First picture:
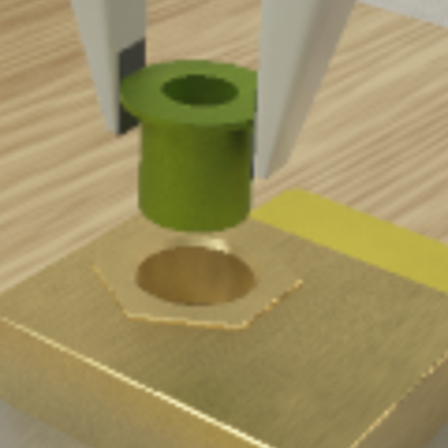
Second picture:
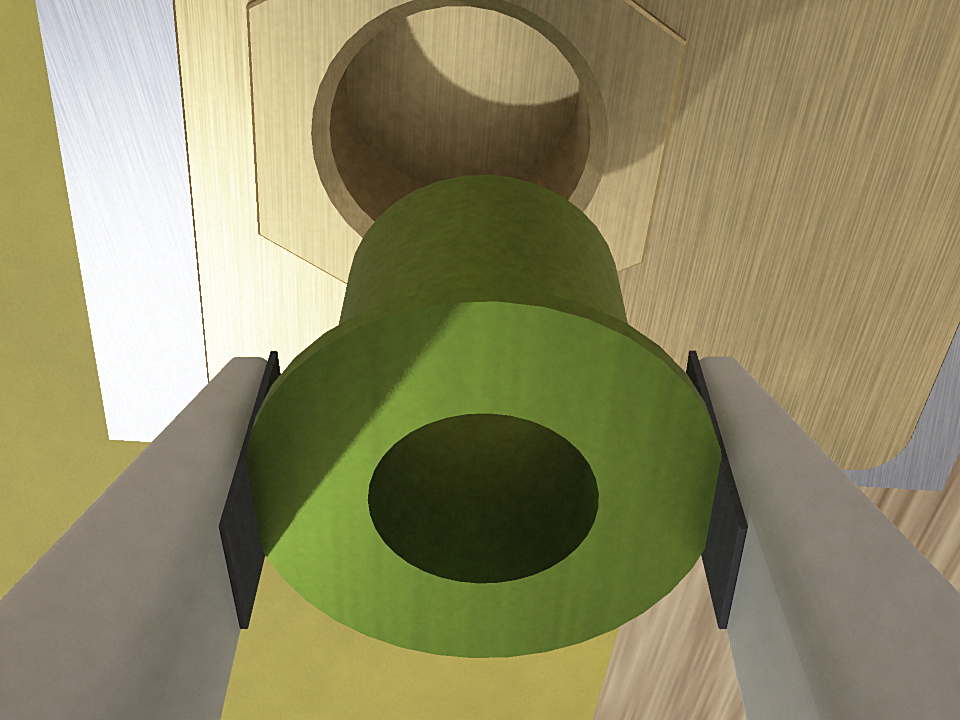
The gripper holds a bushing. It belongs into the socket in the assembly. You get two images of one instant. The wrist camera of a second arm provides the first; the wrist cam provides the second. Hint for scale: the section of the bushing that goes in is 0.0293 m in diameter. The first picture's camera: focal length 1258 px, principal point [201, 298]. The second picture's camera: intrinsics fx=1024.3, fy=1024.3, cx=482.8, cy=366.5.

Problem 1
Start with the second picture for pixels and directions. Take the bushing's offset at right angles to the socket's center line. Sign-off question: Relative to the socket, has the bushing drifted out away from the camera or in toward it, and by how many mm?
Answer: Out away from the camera, 7 mm
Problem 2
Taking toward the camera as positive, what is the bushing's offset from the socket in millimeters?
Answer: -7 mm
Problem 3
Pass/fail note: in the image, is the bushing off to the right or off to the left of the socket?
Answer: Off to the right
